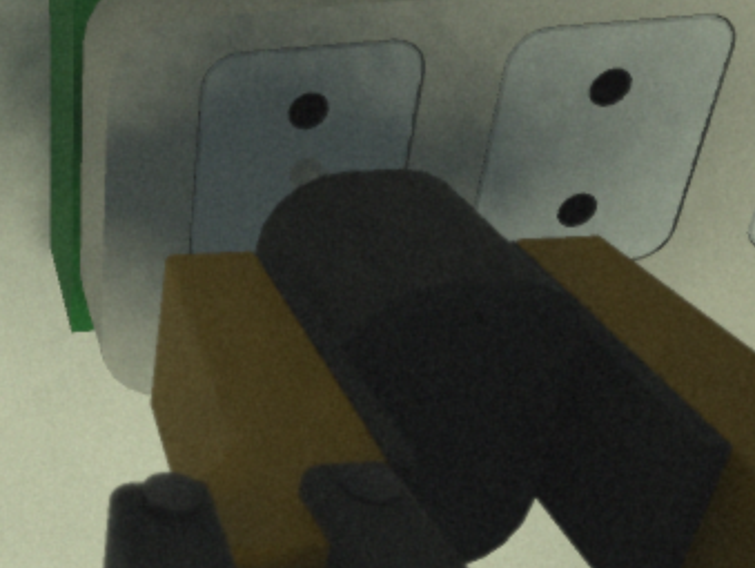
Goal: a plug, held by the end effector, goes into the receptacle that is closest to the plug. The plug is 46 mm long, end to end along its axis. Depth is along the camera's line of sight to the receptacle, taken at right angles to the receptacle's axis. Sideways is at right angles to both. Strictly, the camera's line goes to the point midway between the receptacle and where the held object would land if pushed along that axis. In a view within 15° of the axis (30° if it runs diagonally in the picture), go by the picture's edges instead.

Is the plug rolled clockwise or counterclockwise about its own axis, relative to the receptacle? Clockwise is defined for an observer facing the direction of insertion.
clockwise
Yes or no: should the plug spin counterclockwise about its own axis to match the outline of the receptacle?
yes
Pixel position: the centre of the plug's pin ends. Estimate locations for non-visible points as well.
(293, 238)
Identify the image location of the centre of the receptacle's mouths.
(300, 173)
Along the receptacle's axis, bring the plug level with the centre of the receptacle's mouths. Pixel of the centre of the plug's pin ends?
(256, 177)
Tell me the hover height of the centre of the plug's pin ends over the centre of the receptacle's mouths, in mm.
18.4 mm
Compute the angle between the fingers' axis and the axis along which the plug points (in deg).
0 deg
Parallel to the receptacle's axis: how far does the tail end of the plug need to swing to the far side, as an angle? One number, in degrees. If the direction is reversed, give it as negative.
0
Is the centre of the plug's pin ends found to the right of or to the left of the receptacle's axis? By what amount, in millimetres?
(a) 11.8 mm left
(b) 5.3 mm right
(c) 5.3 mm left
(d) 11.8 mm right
c
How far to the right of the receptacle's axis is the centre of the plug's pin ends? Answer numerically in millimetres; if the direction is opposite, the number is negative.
-5.3
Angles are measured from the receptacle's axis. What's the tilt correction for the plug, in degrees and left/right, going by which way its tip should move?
2° right
